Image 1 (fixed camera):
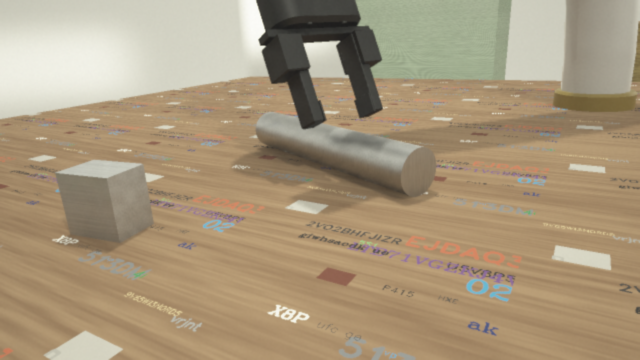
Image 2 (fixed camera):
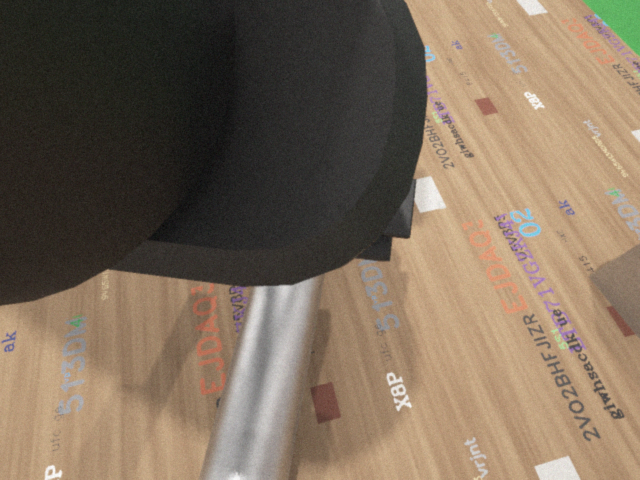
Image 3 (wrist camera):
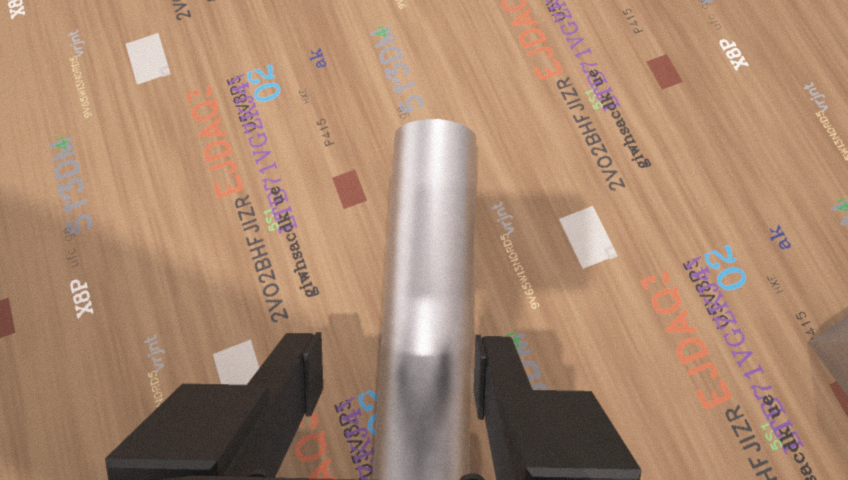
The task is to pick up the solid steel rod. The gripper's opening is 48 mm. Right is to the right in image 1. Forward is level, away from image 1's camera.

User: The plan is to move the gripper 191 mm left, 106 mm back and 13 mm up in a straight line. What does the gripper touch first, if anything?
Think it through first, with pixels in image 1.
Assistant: Path of the gripper's tip: (344, 119) to (12, 146)
Height above the table: 38 mm to 51 mm
Nothing is in the way.
Answer: Nothing
